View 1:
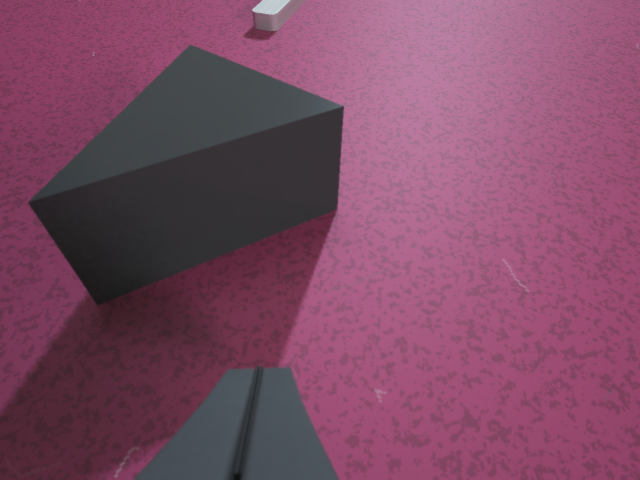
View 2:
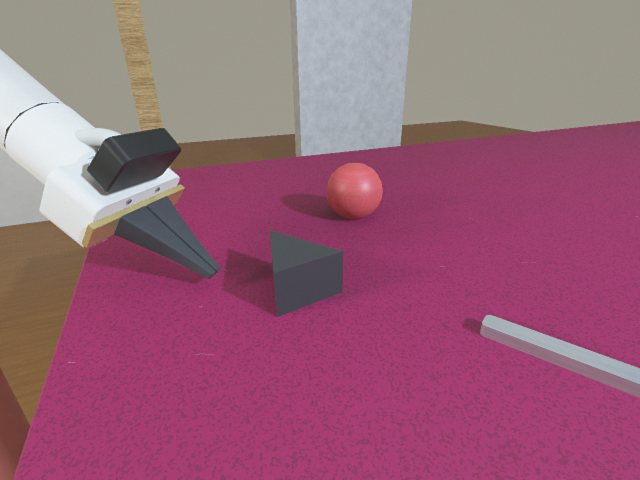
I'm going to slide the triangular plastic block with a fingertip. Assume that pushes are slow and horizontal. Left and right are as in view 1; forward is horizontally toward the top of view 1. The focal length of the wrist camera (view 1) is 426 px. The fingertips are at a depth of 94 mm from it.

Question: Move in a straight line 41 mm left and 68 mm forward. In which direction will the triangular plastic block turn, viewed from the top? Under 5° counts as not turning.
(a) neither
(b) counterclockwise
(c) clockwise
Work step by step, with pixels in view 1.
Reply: The push goes from [260, 382] to [153, 179].
In view 1, it goes mostly up.
The center of mass is at [212, 163]. Projected to the push's height, it's at [215, 176].
The push's line passes left of the center of mass.
Pushing up, left of the center of mass, turns it clockwise.
Answer: c

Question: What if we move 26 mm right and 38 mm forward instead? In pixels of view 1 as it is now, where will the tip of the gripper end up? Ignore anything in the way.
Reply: [365, 251]

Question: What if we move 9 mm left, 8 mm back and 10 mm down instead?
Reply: [218, 437]

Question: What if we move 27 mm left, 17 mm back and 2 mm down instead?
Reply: [115, 470]

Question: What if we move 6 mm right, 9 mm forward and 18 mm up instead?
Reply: [284, 303]
